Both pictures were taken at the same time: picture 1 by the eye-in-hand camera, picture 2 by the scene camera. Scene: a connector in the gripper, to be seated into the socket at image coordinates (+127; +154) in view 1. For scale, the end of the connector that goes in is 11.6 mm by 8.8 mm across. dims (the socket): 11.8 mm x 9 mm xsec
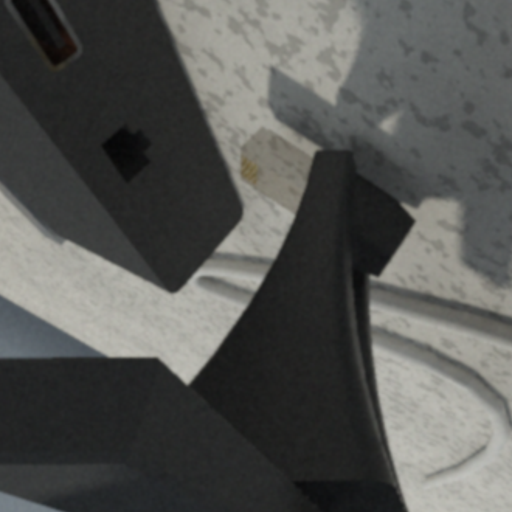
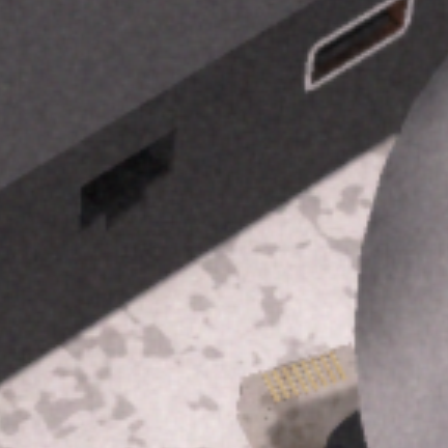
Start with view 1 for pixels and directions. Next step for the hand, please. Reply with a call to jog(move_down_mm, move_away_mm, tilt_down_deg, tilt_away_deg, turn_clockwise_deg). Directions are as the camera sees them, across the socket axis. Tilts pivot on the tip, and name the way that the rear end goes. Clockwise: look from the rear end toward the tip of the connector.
jog(10.2, -2.3, -9, -15, 0)
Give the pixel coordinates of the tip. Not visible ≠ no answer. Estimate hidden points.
(250,152)
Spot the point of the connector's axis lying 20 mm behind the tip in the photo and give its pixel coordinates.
(336,209)
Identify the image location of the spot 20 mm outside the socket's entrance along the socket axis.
(209,192)
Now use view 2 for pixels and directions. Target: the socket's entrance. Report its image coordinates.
(128,180)
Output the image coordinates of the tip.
(292,380)
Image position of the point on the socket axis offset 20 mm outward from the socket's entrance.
(262,312)
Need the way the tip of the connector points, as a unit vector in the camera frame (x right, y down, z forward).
[-0.36, -0.82, 0.45]
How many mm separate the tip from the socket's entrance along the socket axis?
22.6 mm
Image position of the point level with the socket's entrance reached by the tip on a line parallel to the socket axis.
(146,234)
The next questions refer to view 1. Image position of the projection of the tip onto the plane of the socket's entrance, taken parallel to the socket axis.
(158,112)
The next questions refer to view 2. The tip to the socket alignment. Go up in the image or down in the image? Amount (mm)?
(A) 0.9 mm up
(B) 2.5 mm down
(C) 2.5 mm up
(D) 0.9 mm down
C
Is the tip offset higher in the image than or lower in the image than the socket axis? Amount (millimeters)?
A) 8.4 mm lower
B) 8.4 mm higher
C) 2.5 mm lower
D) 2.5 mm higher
C
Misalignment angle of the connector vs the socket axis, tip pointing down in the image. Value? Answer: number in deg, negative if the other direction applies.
-15
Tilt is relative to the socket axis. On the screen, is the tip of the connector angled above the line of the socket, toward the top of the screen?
Yes
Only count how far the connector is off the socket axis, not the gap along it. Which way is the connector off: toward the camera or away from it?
Away from the camera, 10.2 mm.
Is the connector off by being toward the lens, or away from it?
Away from the lens, 10.2 mm.
